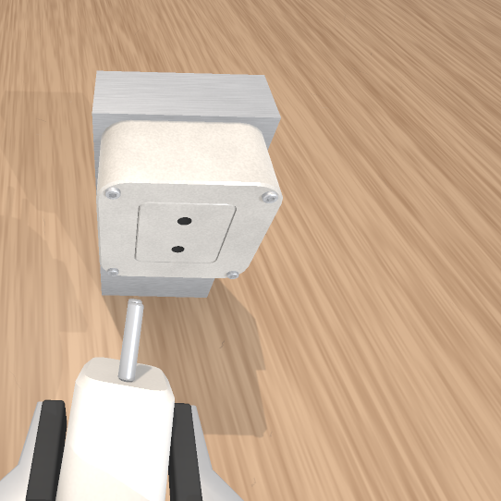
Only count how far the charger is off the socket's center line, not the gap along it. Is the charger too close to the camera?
Yes.

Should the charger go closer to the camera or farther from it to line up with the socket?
Farther

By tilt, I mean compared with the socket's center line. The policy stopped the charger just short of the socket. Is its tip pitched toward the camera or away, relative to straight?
Its tip is pitched toward the camera.

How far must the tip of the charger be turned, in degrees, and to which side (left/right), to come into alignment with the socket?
10 degrees, left

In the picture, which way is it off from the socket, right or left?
left
